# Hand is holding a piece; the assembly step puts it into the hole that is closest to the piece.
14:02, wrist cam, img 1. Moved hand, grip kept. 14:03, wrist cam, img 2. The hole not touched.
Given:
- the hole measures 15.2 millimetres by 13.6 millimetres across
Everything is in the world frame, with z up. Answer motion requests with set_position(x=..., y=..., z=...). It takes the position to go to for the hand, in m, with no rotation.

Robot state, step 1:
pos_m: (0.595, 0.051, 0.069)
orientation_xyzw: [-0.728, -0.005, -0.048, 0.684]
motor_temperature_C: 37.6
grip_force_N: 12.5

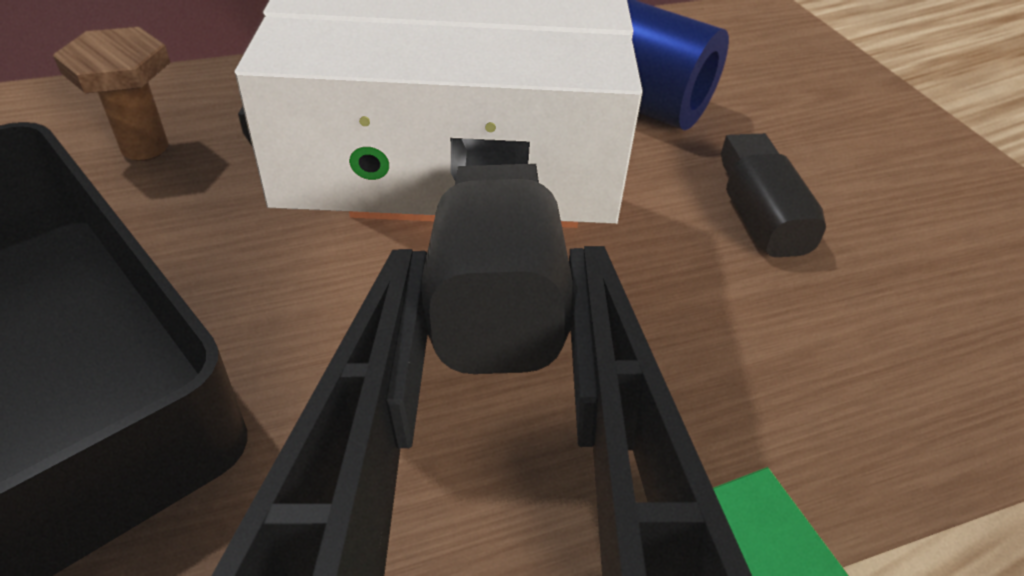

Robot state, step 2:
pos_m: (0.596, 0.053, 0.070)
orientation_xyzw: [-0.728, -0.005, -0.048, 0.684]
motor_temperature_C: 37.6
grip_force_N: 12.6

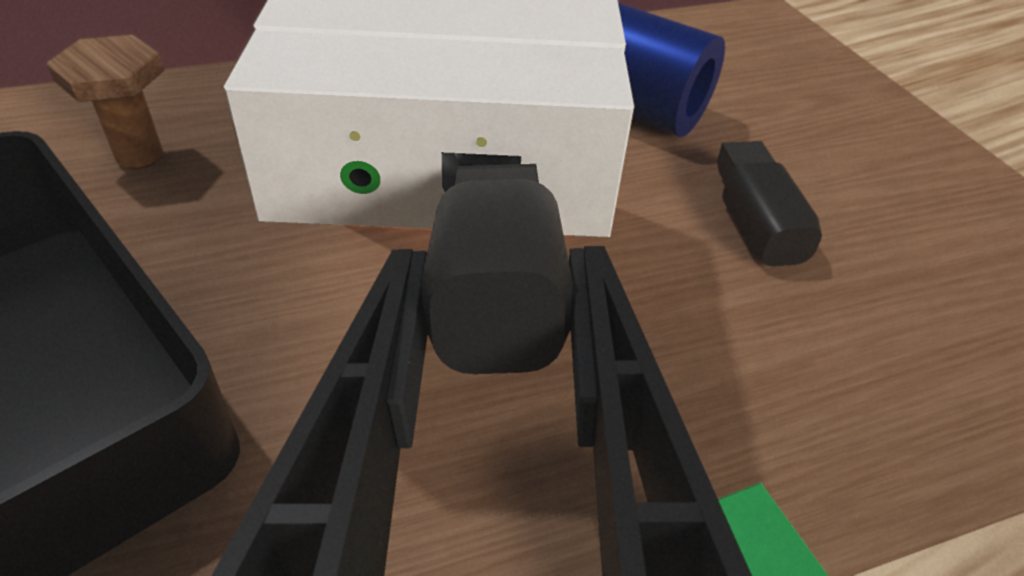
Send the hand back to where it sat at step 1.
set_position(x=0.595, y=0.051, z=0.069)
